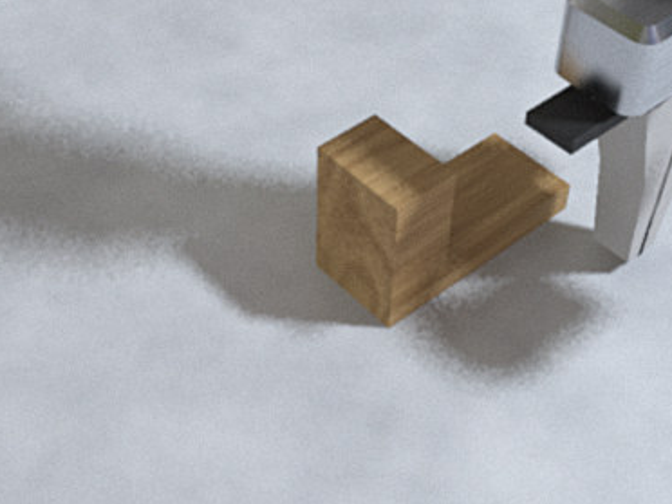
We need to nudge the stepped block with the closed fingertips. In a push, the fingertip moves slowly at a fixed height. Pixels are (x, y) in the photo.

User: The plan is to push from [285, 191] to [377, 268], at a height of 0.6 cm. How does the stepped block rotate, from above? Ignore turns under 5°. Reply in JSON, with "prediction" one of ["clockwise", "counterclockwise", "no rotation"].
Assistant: {"prediction": "counterclockwise"}
